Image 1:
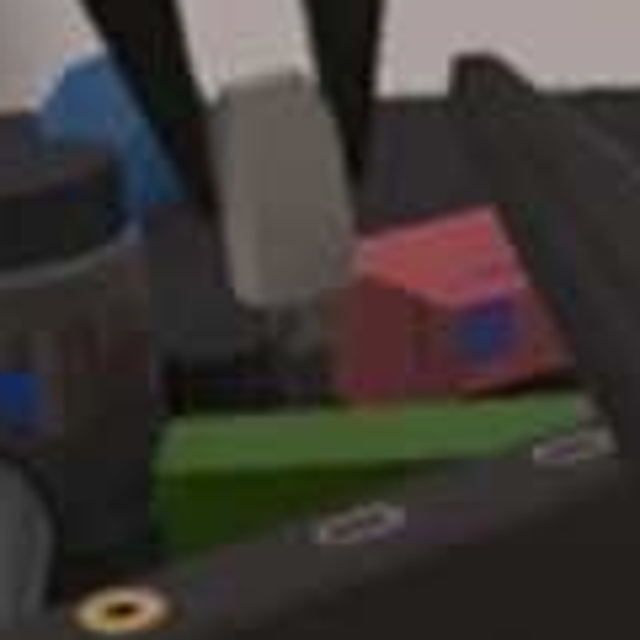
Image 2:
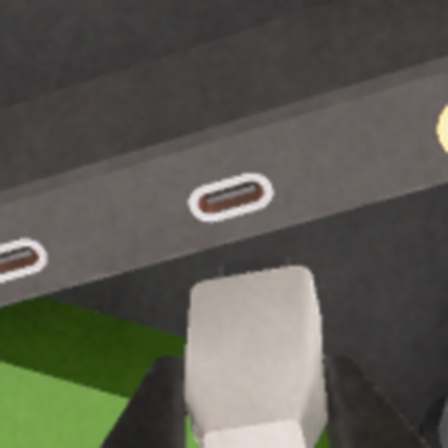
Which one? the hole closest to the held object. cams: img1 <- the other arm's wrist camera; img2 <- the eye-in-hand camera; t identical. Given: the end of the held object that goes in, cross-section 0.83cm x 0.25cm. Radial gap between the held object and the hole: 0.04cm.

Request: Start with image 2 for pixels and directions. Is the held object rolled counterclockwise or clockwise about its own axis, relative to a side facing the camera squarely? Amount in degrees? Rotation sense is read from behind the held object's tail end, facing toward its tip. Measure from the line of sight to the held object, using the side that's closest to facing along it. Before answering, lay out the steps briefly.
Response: Across its tip, its midline runs from (220, 272) to (291, 260)
Square to the camera, that would run from (219, 266) to (291, 266)
So it's rolled about 12° counterclockwise
Final answer: 12° counterclockwise
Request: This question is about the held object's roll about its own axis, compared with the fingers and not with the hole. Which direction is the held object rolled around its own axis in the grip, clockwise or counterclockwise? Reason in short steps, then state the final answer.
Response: Across its tip, its midline runs from (220, 272) to (291, 260)
Square in the fingers, that would run from (219, 265) to (291, 267)
So it's rolled about 13° counterclockwise
Final answer: Counterclockwise
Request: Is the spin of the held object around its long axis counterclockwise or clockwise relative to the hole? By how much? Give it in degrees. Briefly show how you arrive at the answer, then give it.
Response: Across its tip, its midline runs from (220, 272) to (291, 260)
Matched to the hole, that would run from (221, 276) to (290, 256)
So it's rolled about 7° clockwise
Final answer: 7° clockwise
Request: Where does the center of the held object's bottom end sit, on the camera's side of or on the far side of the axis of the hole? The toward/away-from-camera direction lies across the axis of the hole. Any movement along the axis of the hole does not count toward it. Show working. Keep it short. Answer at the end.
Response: Image 2: tip at (255, 266), hole at (230, 197)
Image 1: tip at (309, 347), hole at (359, 525)
Let g be the gap along the axis, d the offset away from image 2's camera, and s the offset to the right in image 2
s ≈ 3.7 mm
In image 2 it looks 7.5 mm out along the axis: 0.49 g + 0.87 d - 0.02 s = 7.5
In image 1 it looks 19.8 mm out along the axis: 0.91 g + 0.4 d - 0.07 s = 19.8
Solving: g = 24.2 mm, d = -4.9 mm
Final answer: Camera's side
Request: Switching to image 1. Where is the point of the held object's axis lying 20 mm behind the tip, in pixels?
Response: (279, 179)
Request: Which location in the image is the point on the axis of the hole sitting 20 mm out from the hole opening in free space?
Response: (336, 362)
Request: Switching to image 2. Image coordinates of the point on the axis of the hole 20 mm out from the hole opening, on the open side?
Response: (222, 281)
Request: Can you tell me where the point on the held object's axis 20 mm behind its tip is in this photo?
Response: (255, 372)
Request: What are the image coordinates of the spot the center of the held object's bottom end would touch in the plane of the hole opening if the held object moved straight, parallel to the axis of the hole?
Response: (262, 165)
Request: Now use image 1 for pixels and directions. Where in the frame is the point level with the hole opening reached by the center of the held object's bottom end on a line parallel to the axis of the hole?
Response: (337, 547)
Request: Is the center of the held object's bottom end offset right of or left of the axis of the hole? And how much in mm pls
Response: 2.8 mm left
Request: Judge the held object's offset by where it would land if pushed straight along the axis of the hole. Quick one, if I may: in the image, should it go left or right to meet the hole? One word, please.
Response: right
